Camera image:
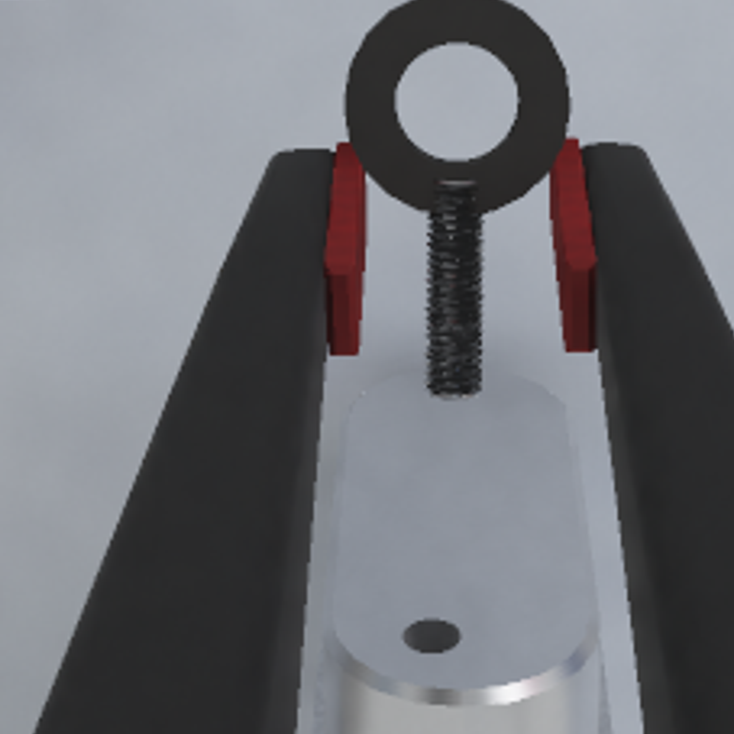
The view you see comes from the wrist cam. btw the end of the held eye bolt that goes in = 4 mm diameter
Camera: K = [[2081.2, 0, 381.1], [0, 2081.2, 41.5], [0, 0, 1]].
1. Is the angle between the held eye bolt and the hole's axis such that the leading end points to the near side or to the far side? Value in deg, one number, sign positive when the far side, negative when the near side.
-11
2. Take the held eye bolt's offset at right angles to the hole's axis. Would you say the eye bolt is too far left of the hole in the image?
No
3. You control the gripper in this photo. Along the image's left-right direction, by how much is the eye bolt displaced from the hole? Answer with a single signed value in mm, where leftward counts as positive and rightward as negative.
-1.7 mm
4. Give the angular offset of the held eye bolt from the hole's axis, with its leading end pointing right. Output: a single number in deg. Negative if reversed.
-1
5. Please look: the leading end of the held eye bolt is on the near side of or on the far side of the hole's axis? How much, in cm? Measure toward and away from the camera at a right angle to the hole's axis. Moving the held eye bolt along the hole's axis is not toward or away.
near side, 0.22 cm
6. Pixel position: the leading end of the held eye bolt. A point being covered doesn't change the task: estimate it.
(453, 391)
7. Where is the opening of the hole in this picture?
(431, 636)
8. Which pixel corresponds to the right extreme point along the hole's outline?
(461, 636)
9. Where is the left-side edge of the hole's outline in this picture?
(402, 636)
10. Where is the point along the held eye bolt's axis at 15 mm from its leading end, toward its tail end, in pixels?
(456, 175)
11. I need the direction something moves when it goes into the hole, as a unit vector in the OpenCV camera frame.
[0.02, 0.95, 0.31]
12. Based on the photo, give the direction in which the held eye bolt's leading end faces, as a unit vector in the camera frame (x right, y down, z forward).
[-0.01, 0.99, 0.12]
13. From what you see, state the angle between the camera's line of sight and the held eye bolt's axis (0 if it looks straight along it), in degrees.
73°
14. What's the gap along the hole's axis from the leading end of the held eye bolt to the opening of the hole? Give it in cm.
2.09 cm
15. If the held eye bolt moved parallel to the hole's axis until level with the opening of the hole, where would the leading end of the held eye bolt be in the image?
(456, 654)
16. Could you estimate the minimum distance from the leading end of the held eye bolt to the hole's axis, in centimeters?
0.28 cm
